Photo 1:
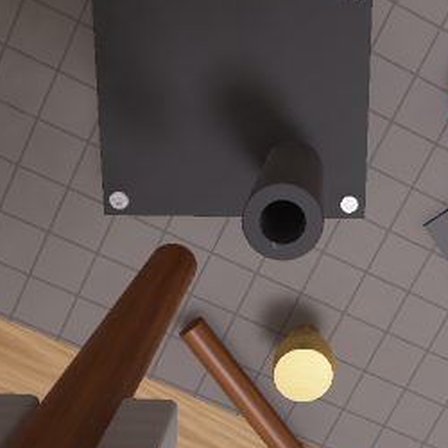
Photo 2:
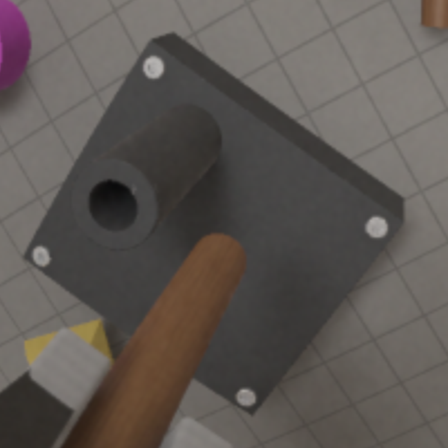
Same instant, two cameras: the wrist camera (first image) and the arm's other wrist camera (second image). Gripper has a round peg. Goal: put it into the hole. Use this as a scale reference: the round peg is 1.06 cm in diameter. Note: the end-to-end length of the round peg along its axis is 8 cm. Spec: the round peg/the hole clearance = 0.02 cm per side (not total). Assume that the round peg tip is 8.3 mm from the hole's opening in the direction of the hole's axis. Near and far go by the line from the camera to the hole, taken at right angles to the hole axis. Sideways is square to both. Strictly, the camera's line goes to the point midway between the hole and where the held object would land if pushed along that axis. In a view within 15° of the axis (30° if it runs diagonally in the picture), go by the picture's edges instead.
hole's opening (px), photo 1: (282, 222)
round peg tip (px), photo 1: (173, 265)
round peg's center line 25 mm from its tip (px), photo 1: (143, 312)
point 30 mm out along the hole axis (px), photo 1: (273, 266)
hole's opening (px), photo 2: (112, 205)
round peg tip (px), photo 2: (219, 259)
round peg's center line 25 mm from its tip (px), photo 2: (186, 315)
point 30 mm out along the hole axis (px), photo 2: (54, 259)
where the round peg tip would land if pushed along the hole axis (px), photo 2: (228, 244)
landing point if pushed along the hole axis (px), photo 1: (181, 253)
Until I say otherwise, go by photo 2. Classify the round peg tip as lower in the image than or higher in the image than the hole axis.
lower
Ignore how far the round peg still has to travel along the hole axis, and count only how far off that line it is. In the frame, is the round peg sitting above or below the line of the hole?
Below
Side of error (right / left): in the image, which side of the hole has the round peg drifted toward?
Right
